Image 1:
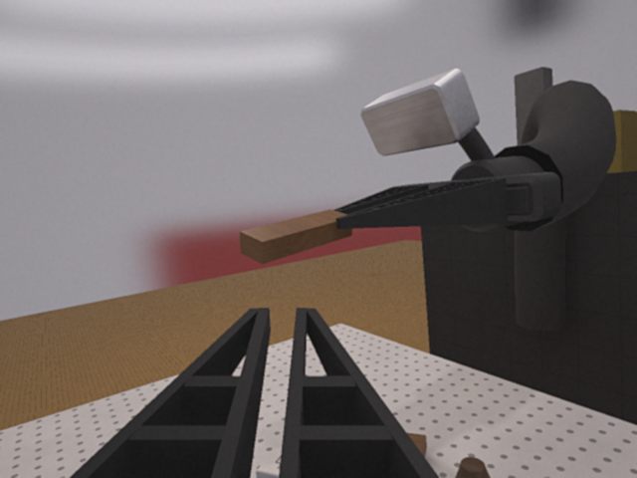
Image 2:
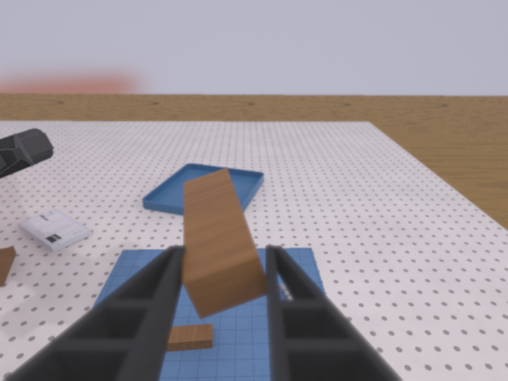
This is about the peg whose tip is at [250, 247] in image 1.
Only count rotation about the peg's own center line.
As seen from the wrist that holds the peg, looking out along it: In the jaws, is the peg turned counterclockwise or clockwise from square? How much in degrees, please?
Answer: counterclockwise, 16°

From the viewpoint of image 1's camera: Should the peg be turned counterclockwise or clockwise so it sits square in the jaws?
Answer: counterclockwise

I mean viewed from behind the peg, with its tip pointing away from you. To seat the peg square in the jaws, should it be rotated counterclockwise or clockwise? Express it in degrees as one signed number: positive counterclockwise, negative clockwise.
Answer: -16
